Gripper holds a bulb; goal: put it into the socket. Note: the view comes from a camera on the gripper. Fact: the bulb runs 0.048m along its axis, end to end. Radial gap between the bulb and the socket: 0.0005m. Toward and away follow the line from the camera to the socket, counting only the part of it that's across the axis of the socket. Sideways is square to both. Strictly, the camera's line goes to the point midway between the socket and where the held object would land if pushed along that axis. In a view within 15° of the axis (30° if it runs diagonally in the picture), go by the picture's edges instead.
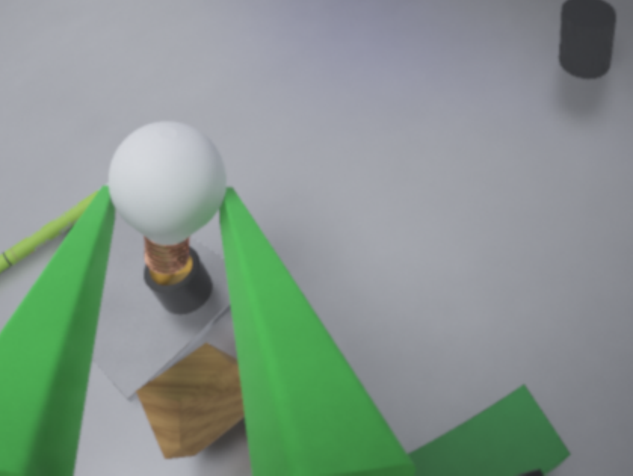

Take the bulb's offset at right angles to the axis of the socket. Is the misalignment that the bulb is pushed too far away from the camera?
No
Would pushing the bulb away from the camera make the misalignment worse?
No
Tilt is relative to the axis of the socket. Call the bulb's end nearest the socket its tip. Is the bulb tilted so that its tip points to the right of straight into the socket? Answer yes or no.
no
